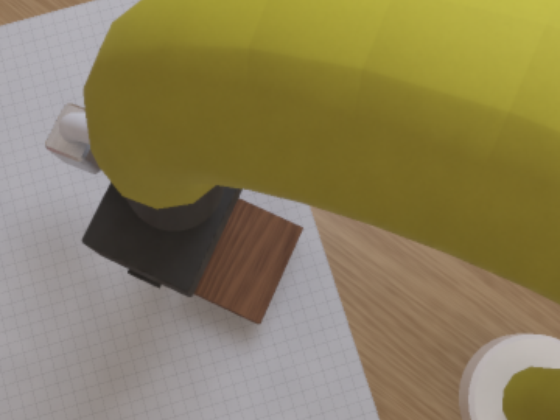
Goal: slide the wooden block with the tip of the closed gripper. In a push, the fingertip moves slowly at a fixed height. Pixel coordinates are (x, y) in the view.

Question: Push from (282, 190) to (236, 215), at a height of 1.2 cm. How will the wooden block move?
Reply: It slides, and turns counterclockwise by about 20° (seen from above).
